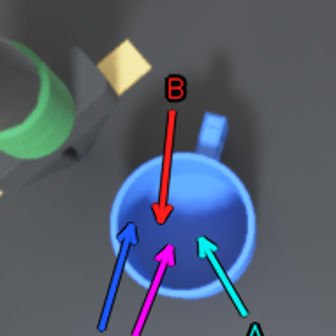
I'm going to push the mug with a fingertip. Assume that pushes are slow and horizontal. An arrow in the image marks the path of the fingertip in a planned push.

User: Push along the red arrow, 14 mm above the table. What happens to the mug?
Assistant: It slides, and turns counterclockwise by about 35° (seen from above).

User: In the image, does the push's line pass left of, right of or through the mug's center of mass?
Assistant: Left of it

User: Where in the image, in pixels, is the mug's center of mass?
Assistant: (190, 220)

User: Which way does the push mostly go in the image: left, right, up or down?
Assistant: down

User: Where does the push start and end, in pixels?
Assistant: From (172, 112) to (160, 220)
